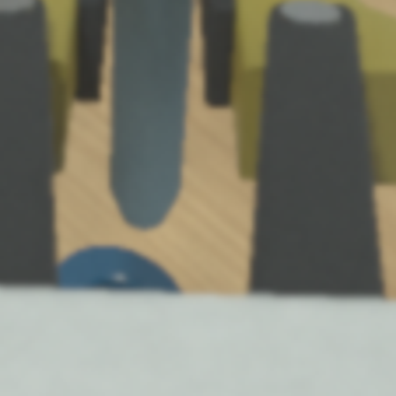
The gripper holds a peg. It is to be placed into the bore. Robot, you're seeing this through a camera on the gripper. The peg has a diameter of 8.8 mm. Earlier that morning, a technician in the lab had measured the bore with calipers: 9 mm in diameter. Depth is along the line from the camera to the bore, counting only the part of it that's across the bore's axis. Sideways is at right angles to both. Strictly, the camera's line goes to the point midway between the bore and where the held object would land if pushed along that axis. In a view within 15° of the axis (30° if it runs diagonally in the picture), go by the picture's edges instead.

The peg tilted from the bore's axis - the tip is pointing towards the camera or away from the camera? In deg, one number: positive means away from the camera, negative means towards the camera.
8

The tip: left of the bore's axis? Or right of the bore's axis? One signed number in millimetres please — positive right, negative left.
-3.2

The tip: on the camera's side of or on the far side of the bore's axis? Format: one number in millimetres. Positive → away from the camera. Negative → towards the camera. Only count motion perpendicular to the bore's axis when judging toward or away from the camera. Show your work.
Tip at (144, 211), bore at (120, 307)
Gap along the axis ≈ 11.9 mm
Pushed straight in, it lands at (113, 267)
Its miss has a component of 31.1 px away from the camera
Scale that way ≈ 6.24 px/mm
Offset = 31.1 / 6.24 = 5.0 mm
=> 5.0

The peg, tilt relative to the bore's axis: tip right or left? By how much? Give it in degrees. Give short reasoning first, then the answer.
Tip at (144, 211)
30 mm back along its center line: (151, 43)
If it were straight, that would be at (233, 49)
The difference has a component of 73.6 px left
At about 9.04 px/mm, that's 73.6 / 9.04 = 8.1 mm
Its tail end leans asin(8.1 / 30) = 16° that way, so its tip points right
=> 16° right

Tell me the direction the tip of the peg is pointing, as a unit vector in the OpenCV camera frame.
[-0.05, 0.74, 0.67]

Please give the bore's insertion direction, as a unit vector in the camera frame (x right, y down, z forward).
[-0.35, 0.71, 0.61]

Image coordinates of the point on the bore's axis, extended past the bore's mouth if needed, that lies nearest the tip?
(151, 252)
